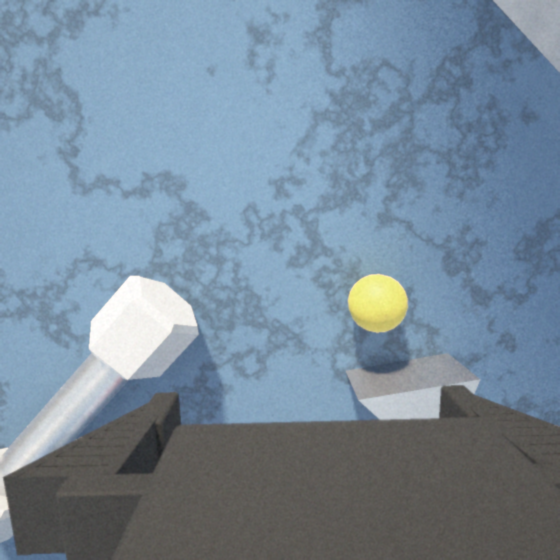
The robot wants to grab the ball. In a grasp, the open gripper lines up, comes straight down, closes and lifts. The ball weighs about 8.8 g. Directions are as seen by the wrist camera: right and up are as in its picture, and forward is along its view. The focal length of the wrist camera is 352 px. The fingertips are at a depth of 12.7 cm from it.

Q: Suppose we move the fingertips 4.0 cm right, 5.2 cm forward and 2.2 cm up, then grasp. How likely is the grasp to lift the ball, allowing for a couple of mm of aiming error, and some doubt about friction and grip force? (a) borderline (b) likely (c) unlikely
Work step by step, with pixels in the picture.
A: Open fingertips: (289, 328) and (471, 324)
Their height above the table: 2.5 cm
Way in: clear.
The fingers overlap it by 0.4 cm from their tips.
They meet a corner or a slope.
That's too steep for friction to hold.
Answer: c
